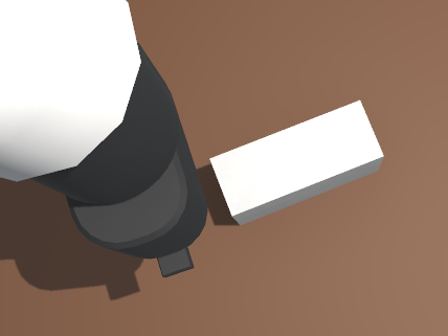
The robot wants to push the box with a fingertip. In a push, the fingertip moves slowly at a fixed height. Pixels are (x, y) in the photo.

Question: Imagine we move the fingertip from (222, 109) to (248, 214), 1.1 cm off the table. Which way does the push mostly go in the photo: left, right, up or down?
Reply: down

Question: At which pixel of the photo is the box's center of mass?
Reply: (297, 165)

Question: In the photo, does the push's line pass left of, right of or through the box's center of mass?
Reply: Left of it

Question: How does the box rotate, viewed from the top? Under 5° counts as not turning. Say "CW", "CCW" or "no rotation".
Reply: CCW
